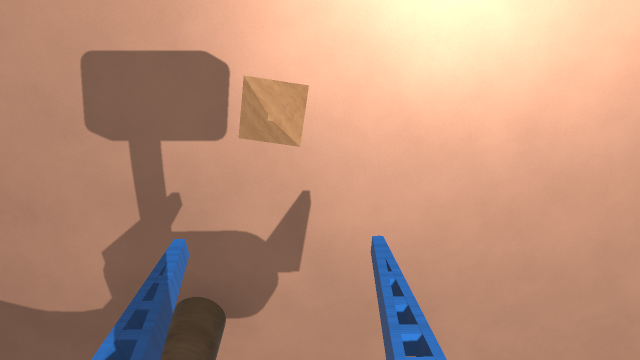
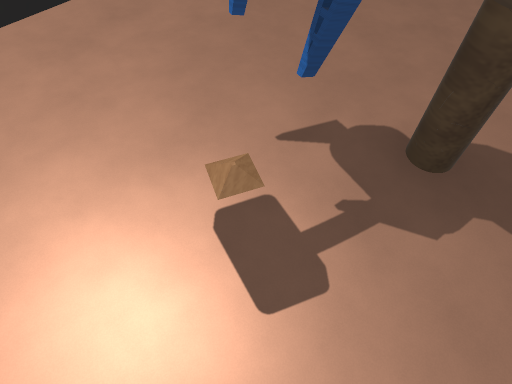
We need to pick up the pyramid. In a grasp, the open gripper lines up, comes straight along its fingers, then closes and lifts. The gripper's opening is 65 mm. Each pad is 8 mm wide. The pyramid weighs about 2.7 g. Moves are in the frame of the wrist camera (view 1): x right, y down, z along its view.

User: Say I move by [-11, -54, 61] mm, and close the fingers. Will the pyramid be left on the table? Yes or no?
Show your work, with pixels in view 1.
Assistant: Open fingertips: [204, 119] and [335, 118]
Their height above the table: 6 mm
Way in: clear.
The fingers overlap it by 5 mm from their tips.
They meet a corner or a slope.
That's too steep for friction to hold.
Answer: Yes
